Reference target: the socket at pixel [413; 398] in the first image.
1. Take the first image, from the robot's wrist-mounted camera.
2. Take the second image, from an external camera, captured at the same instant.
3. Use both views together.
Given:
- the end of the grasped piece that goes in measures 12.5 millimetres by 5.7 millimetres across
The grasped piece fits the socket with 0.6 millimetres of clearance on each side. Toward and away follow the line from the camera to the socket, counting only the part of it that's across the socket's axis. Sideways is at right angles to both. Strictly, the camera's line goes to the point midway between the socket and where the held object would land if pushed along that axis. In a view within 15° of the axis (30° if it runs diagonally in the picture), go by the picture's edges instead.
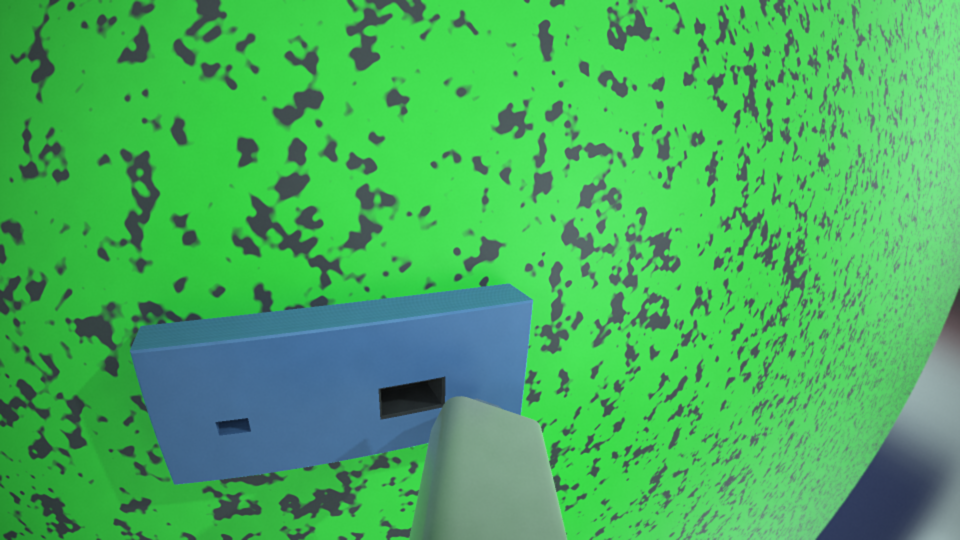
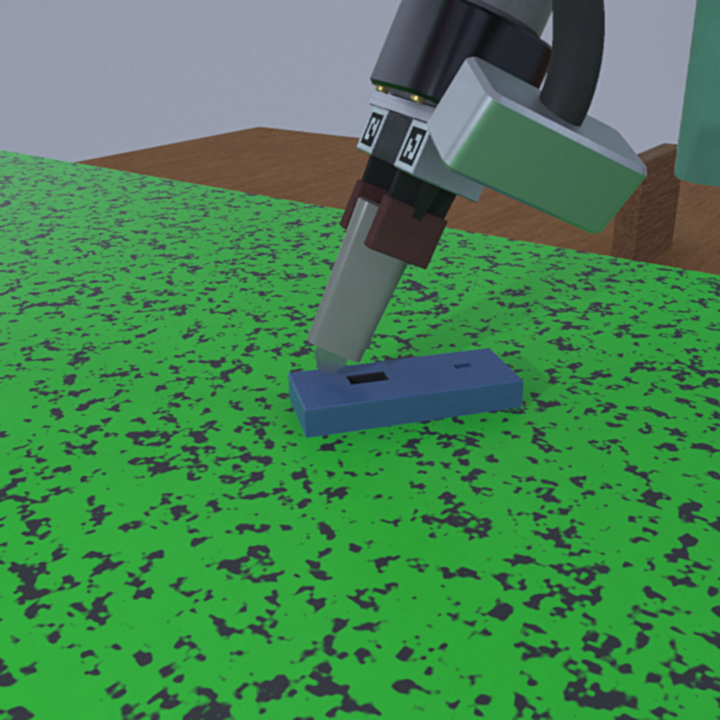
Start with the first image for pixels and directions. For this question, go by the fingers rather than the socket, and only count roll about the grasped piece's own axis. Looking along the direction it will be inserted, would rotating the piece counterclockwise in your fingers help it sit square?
Yes

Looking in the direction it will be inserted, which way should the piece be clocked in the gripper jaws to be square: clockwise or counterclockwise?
Counterclockwise

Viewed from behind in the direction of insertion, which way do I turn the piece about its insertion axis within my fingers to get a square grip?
Anticlockwise

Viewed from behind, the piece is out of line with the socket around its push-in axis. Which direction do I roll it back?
Counterclockwise

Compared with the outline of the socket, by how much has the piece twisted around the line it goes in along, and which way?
Clockwise, 20.1°.

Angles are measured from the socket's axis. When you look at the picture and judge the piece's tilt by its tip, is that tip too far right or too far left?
The tip is too far right.

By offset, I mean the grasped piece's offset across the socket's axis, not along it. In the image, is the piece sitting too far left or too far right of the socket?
Right

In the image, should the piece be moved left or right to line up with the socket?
Left

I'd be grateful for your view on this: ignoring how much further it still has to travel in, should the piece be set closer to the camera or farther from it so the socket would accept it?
closer
